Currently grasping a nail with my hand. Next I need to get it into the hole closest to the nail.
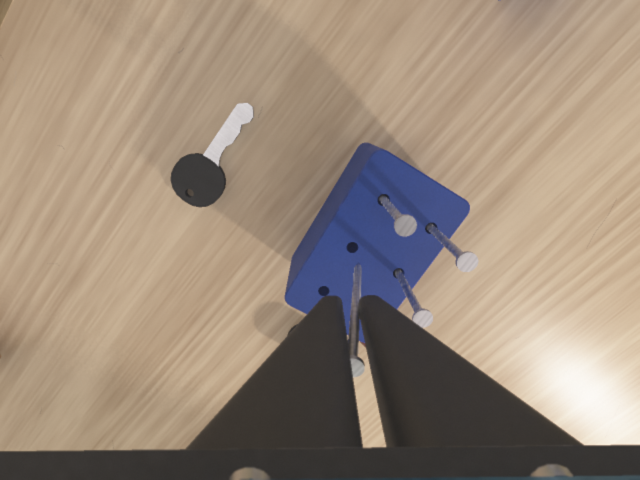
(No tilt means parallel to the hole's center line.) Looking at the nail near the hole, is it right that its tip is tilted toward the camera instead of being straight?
Yes
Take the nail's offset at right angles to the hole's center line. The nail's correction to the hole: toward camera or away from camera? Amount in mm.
Toward camera, 3.5 mm.
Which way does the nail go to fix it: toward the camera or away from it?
Toward the camera, 3.5 mm.
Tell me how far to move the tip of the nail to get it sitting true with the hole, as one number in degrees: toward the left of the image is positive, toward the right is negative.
10°
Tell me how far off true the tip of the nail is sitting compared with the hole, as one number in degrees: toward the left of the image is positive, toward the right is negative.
-10°
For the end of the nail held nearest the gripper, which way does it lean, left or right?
left
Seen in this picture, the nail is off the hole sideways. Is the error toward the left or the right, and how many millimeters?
Toward the right, 0.6 mm
